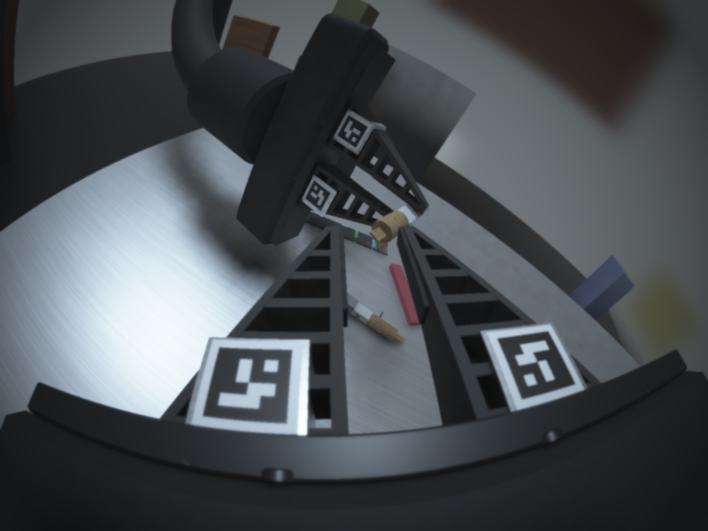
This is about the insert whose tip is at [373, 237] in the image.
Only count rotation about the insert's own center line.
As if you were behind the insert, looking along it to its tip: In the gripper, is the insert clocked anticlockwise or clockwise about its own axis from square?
Anticlockwise
